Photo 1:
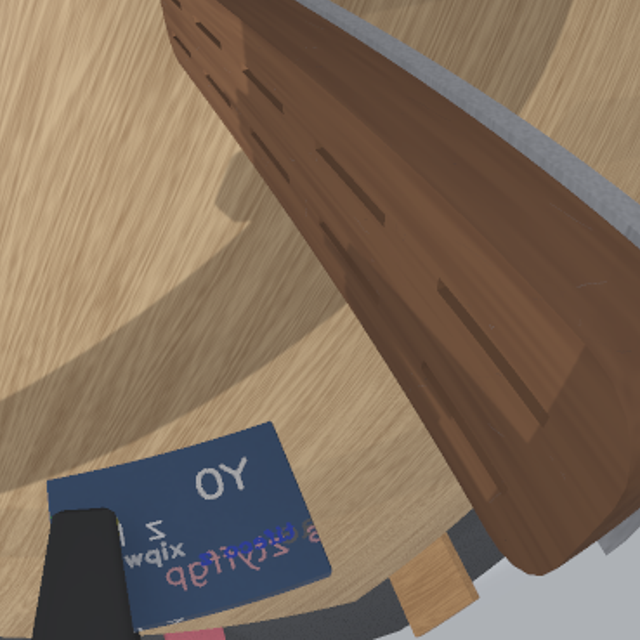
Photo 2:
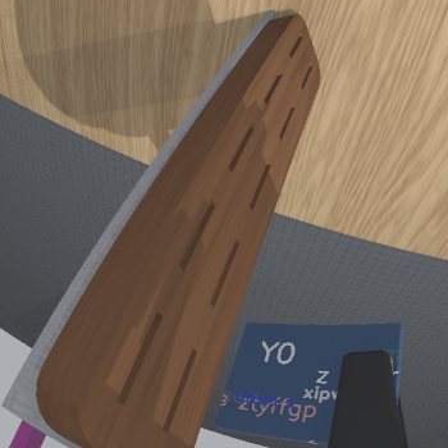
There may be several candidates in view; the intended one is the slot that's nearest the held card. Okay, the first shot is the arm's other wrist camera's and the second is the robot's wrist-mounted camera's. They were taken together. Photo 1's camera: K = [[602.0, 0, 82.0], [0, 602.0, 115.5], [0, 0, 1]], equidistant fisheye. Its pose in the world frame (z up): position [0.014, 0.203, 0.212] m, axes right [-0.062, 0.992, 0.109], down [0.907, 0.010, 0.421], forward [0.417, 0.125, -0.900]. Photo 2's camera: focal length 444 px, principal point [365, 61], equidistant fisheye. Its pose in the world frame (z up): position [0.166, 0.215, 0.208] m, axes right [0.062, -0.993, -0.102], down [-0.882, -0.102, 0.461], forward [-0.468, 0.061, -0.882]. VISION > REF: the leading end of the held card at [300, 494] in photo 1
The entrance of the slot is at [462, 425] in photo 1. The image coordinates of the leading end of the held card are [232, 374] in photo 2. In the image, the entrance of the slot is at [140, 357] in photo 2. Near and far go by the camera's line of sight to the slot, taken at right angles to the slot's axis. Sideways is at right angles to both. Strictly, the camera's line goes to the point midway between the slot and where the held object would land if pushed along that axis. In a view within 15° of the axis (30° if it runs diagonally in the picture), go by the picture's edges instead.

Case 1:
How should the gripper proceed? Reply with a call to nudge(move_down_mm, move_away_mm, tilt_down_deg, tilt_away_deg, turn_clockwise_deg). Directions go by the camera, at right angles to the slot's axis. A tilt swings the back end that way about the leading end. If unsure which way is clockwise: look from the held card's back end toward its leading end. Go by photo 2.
nudge(0.1, -0.1, 0, 0, 0)
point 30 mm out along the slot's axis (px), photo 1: [255, 510]
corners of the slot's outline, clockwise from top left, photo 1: [423, 359], [508, 489], [503, 497], [421, 369]
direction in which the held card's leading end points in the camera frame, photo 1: [0.96, -0.27, -0.01]
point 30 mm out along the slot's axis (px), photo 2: [260, 377]
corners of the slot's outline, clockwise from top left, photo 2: [157, 311], [162, 317], [124, 405], [117, 400]
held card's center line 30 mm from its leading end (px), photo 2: [386, 383]
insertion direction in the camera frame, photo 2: [-0.96, 0.17, 0.20]
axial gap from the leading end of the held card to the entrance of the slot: 23.9 mm
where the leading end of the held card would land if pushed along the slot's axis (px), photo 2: [140, 357]
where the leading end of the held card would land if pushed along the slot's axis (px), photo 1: [462, 424]
